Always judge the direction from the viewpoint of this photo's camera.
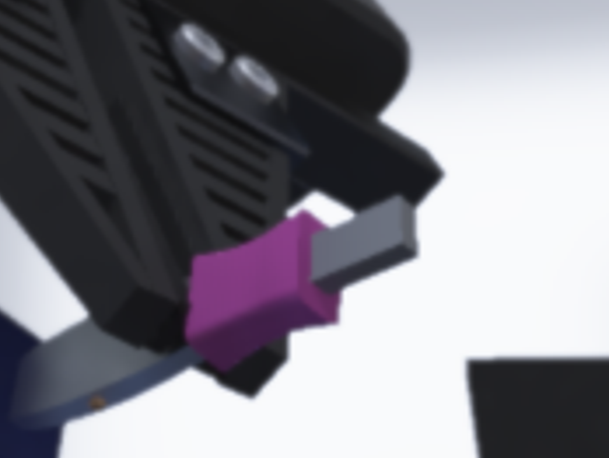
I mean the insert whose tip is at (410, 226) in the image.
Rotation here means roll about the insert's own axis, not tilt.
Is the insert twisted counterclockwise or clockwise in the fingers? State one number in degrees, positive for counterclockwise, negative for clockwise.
-11
